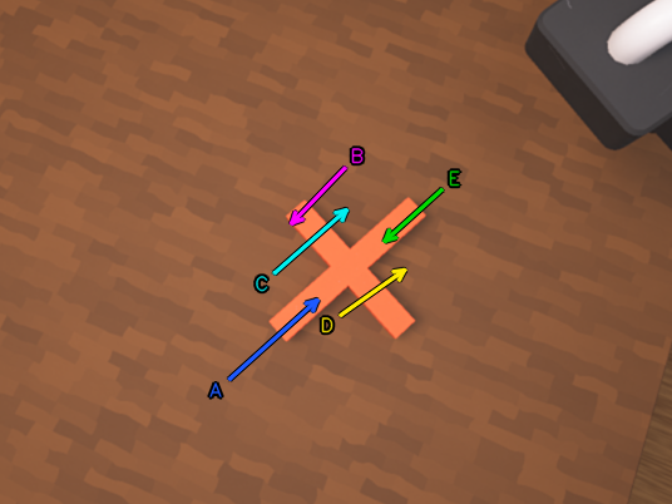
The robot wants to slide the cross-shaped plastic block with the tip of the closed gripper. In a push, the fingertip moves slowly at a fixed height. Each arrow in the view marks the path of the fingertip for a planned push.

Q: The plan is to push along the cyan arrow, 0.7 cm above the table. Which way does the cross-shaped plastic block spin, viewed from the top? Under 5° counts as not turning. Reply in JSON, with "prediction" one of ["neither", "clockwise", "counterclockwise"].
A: {"prediction": "clockwise"}
